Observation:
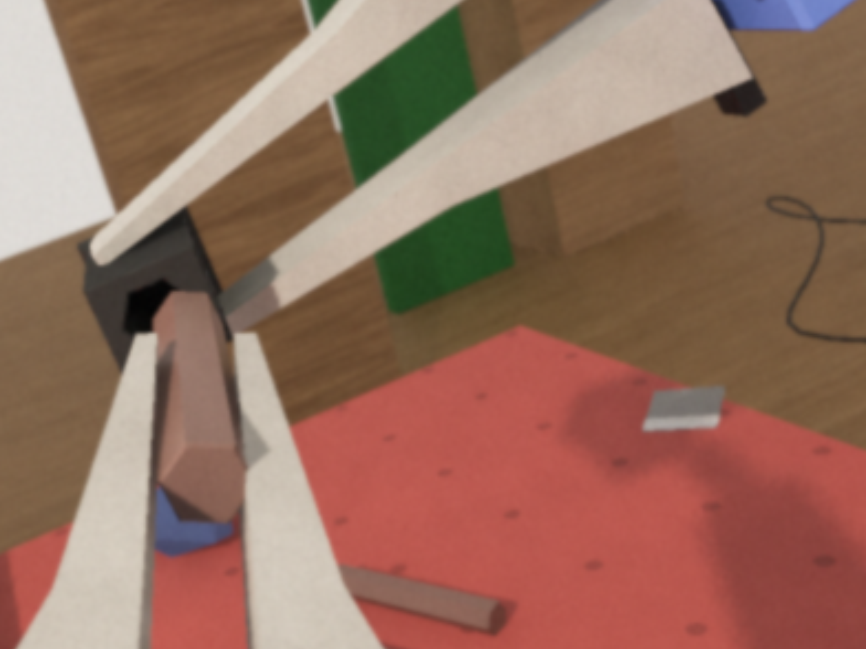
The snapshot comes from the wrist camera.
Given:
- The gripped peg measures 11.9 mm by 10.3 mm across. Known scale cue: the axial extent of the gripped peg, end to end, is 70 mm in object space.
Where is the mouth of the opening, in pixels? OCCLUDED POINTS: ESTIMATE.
(159, 316)
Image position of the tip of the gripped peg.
(187, 320)
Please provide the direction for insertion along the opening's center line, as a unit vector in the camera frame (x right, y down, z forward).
[-0.08, -0.29, 0.95]
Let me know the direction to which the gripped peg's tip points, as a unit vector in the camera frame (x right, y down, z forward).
[-0.05, -0.31, 0.95]
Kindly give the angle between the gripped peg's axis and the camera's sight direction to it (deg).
16
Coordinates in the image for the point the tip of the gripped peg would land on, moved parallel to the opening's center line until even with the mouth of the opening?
(183, 304)
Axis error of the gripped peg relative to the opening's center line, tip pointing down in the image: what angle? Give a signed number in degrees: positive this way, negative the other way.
-2
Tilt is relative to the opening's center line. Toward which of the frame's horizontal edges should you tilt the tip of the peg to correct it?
Toward the bottom edge
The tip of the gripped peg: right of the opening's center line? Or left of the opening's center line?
right
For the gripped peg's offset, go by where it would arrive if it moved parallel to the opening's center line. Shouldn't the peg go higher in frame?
No
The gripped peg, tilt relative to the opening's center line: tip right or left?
right
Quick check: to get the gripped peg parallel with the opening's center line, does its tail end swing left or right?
right
